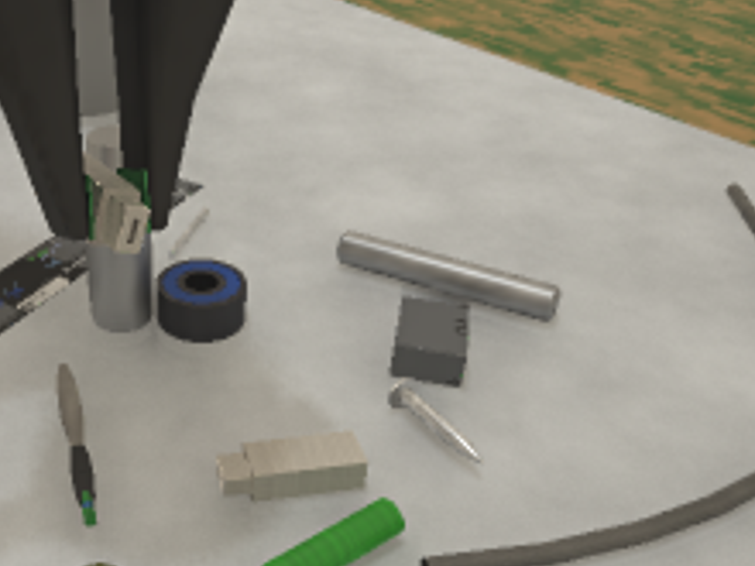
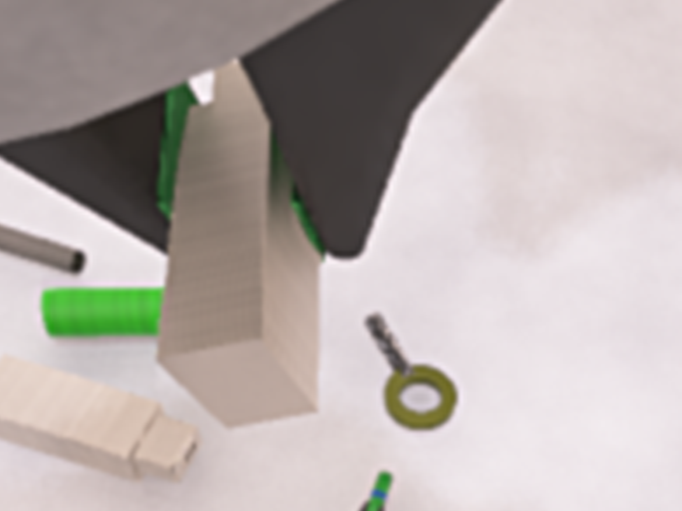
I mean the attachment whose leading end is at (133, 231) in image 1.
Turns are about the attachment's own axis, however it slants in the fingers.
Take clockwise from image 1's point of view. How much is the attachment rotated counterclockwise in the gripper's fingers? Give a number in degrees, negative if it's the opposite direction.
-13

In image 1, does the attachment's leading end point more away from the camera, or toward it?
Toward

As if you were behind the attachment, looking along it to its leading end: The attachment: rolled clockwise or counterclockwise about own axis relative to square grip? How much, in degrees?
Counterclockwise, 13 deg

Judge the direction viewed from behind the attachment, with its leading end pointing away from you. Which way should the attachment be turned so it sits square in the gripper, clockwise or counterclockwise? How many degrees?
Clockwise, 13 deg

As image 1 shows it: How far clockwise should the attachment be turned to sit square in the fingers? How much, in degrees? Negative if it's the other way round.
-13
